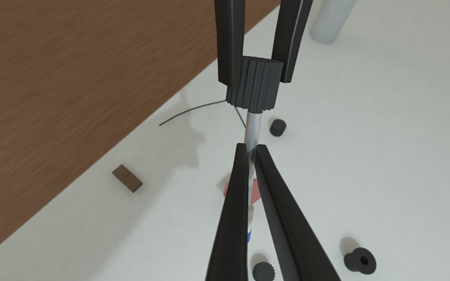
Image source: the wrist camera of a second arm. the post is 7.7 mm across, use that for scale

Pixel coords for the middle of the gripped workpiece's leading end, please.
[249, 103]
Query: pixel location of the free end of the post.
[255, 111]
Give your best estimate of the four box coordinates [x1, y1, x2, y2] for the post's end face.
[247, 108, 262, 113]
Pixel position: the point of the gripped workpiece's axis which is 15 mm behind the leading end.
[254, 73]
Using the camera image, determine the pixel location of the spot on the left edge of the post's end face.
[247, 110]
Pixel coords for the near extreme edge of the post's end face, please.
[254, 113]
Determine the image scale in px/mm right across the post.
2.0
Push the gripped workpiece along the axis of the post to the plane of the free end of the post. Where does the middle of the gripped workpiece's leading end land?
[249, 107]
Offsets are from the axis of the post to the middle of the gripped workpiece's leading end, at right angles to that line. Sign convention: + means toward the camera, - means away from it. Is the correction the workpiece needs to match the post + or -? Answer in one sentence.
The correction is +.
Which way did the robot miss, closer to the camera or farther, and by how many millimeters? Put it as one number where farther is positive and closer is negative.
+4.4 mm
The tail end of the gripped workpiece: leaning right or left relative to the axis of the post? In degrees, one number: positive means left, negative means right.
-3
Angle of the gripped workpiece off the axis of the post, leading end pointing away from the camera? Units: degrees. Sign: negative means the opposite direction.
-4
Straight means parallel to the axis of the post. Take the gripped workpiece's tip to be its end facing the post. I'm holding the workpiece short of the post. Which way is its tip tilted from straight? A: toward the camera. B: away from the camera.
A
